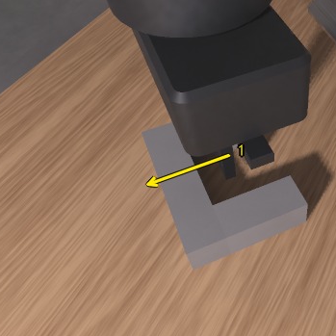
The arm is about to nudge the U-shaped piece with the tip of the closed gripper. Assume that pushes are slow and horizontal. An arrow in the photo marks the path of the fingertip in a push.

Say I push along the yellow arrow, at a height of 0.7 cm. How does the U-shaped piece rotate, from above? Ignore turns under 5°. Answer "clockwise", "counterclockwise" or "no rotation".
counterclockwise
